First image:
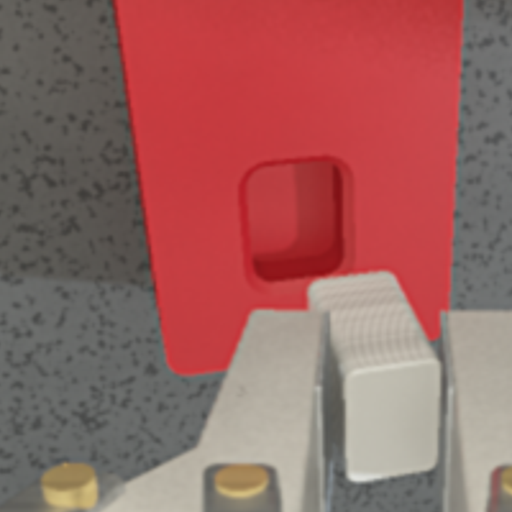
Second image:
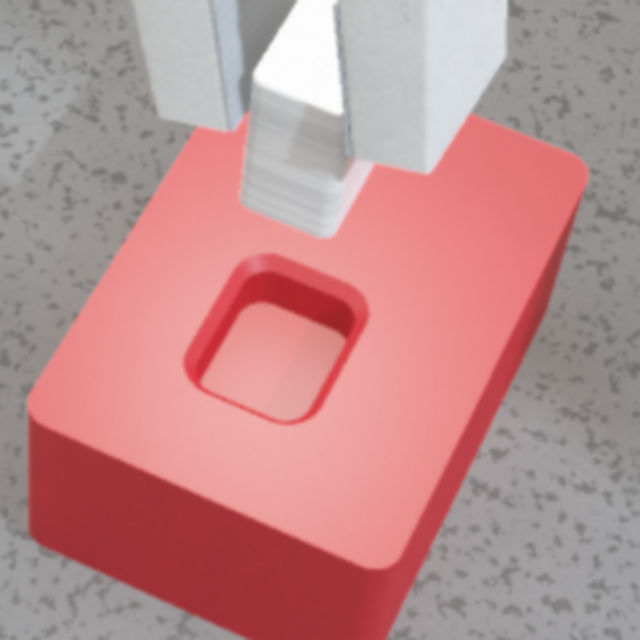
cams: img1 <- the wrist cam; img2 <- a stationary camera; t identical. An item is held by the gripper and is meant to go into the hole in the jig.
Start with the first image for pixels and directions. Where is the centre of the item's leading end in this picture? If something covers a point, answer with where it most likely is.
(351, 329)
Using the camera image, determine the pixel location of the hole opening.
(298, 227)
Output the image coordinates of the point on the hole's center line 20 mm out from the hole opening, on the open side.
(324, 287)
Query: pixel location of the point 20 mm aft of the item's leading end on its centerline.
(389, 412)
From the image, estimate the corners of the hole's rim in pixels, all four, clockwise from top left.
(246, 173), (344, 162), (346, 278), (255, 289)
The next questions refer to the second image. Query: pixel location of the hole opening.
(277, 337)
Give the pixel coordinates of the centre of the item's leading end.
(312, 172)
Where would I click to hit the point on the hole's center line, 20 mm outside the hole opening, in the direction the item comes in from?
(291, 244)
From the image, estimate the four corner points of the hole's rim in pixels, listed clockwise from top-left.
(255, 255), (365, 301), (299, 422), (186, 373)
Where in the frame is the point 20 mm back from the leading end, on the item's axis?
(329, 60)
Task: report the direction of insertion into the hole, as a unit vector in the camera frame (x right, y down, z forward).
[-0.04, 0.56, 0.83]
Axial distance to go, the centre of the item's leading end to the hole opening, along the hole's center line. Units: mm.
33.6 mm
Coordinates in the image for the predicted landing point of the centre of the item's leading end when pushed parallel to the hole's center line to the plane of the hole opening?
(286, 334)
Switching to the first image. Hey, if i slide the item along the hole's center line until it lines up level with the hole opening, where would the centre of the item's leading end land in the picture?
(304, 222)
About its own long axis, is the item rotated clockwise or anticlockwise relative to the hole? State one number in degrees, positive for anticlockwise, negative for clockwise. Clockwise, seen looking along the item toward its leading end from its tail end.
0
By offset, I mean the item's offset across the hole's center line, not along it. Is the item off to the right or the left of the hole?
It's off to the right.
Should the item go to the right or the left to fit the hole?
It should go to the left.
